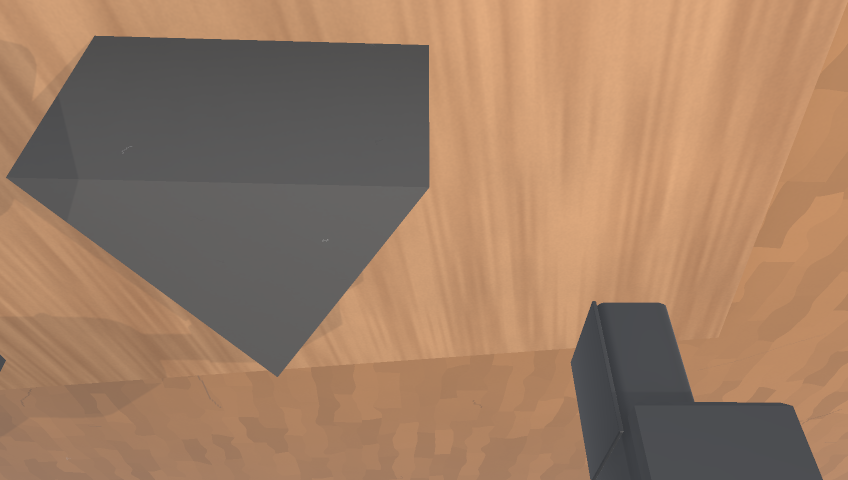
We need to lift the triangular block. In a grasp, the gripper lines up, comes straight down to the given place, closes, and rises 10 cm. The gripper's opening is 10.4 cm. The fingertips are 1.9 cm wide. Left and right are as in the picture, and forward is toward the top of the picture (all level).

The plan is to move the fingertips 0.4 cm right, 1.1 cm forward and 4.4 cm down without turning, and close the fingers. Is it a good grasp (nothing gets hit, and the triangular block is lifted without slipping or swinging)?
Yes.
